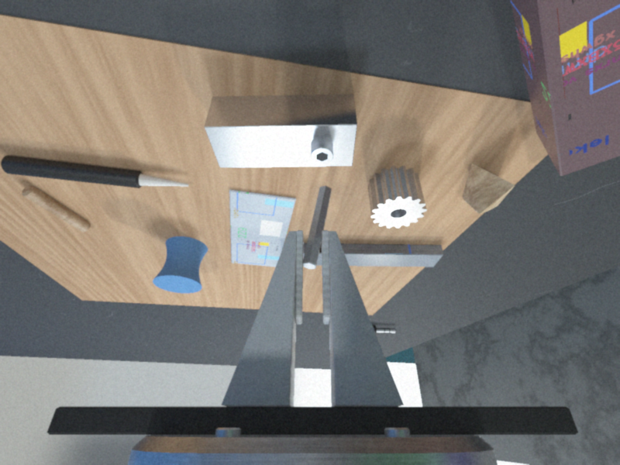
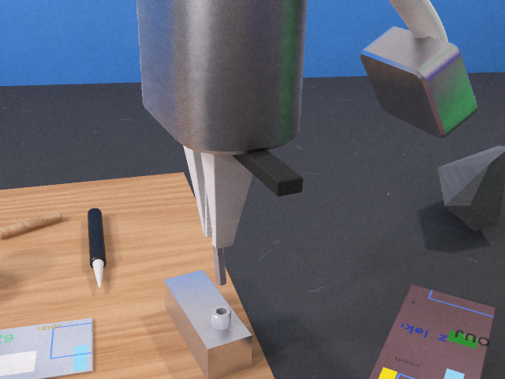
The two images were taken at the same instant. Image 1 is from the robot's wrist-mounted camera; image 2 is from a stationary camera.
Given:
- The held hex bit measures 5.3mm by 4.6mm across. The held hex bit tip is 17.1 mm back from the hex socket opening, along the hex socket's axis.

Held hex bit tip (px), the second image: (221, 283)
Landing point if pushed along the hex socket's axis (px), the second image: (221, 312)
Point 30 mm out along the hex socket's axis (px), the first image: (323, 215)
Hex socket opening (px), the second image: (221, 311)
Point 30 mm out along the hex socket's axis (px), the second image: (221, 259)
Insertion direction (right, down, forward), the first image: [0.00, -0.85, 0.52]
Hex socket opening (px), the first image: (322, 156)
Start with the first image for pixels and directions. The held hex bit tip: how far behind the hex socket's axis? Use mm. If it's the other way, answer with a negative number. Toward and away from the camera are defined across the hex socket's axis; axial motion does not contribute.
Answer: 0.4
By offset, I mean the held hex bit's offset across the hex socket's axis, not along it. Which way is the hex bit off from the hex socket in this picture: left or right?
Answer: right
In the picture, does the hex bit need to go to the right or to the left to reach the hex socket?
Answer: It needs to go to the left.
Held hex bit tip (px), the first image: (325, 189)
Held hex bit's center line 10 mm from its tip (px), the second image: (219, 264)
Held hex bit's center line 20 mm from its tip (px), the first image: (316, 232)
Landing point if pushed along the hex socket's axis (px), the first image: (324, 157)
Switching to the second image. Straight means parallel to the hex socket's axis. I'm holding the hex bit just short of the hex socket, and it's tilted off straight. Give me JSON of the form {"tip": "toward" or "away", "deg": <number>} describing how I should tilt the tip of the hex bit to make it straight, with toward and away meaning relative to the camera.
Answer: {"tip": "away", "deg": 10}
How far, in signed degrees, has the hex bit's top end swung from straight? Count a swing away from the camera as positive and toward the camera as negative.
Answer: +10°
